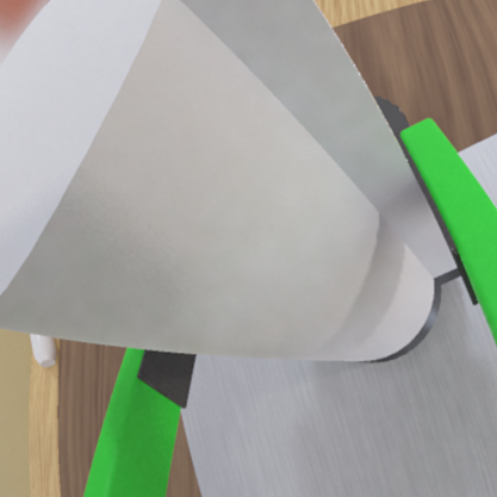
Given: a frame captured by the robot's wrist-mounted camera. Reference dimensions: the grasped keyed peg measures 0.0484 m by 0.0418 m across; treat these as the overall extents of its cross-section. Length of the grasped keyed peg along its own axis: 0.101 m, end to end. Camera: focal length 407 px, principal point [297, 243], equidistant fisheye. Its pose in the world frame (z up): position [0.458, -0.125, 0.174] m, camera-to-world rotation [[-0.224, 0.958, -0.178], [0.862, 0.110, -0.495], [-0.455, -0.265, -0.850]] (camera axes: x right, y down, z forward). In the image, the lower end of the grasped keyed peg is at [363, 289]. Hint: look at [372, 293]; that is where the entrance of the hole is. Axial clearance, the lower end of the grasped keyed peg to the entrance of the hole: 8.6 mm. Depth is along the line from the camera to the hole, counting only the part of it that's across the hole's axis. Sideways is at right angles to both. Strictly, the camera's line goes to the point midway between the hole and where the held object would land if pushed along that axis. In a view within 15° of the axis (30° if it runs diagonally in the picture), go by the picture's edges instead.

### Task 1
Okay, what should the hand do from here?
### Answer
It's lined up and straight, so slide it straight in.
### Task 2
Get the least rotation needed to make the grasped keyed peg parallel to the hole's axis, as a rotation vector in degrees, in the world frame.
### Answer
[0, 0, 0]
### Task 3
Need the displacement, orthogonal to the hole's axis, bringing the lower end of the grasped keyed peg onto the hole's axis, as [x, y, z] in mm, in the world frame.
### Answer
[0.1, 0.4, 0.0]
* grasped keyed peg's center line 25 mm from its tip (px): [329, 271]
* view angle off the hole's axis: 19.1°
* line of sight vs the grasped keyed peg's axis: 20.8°
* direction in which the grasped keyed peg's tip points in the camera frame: [0.46, 0.27, 0.85]
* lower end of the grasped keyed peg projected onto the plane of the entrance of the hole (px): [371, 293]
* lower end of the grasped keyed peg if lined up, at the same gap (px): [364, 289]
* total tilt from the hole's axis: 0.2°
